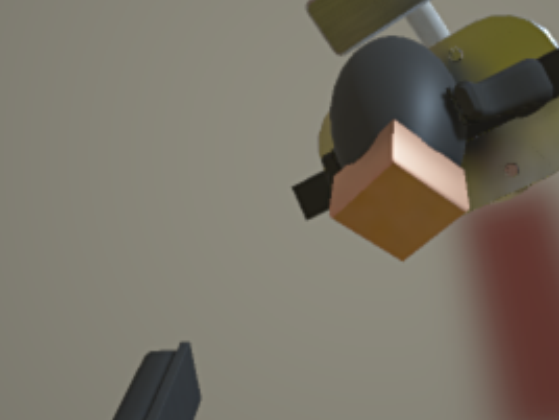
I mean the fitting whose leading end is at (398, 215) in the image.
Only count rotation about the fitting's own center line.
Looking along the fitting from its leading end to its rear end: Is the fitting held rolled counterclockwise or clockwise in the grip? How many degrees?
17° counterclockwise
